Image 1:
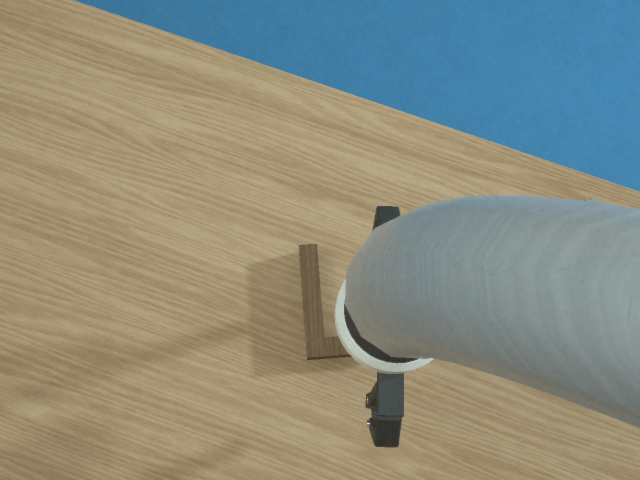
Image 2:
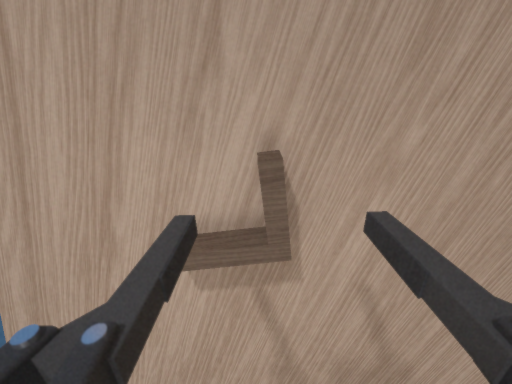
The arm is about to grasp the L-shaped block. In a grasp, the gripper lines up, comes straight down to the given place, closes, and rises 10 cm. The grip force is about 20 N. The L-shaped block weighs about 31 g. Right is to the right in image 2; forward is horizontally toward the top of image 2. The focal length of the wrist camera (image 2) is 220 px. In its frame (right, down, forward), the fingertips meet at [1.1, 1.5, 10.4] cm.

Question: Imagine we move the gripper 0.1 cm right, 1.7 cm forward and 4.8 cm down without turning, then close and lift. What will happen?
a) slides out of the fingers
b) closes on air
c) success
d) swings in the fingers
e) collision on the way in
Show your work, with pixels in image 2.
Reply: Open fingertips: [214, 162] and [338, 159]
Their height above the table: 0.8 cm
Way in: clear.
The fingers overlap it by 1.6 cm from their tips.
Width at the pads: 1.4 cm
Once gripped, the pads press on it head-on.
Weight: about 31 g
Center of mass: [244, 229], 5.2 cm horizontally from the middle of where it's gripped
The pads can hold that.
Answer: c

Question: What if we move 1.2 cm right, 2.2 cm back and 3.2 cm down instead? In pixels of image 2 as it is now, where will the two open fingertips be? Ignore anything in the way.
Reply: [230, 228] and [353, 226]

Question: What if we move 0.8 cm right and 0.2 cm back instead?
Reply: [214, 229] and [381, 226]

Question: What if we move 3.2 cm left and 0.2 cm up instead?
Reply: [126, 226] and [296, 223]

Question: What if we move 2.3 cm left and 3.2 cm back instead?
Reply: [160, 276] and [310, 274]

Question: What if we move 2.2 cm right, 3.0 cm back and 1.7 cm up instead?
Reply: [243, 302] and [418, 300]

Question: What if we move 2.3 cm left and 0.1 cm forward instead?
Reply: [148, 222] and [316, 219]

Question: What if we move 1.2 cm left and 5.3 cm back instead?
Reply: [185, 305] and [325, 303]

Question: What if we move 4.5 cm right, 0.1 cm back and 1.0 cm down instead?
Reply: [289, 215] and [443, 212]
